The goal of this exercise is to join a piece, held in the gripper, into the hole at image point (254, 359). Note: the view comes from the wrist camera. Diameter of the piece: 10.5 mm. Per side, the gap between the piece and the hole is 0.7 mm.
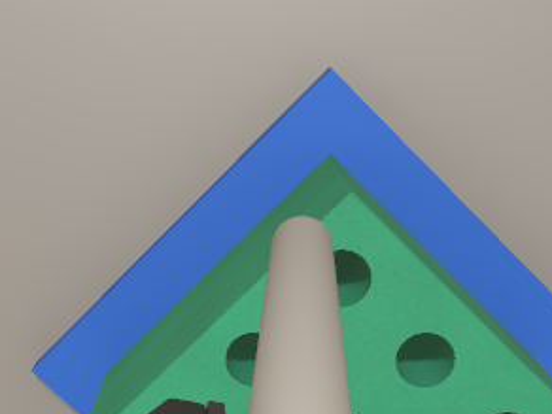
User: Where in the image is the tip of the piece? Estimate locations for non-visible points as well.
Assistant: (302, 244)

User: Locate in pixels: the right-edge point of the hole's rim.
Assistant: (283, 357)

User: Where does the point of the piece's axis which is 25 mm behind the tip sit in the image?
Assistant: (301, 287)

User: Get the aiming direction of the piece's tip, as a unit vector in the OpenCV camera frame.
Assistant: [0.11, -0.27, 0.96]

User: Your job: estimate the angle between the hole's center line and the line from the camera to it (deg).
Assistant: 21

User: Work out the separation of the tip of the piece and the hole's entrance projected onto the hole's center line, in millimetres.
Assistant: 20

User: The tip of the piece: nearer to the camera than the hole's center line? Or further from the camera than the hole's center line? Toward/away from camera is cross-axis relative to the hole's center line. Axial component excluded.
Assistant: Nearer

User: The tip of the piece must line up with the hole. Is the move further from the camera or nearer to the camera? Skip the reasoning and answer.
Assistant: Further
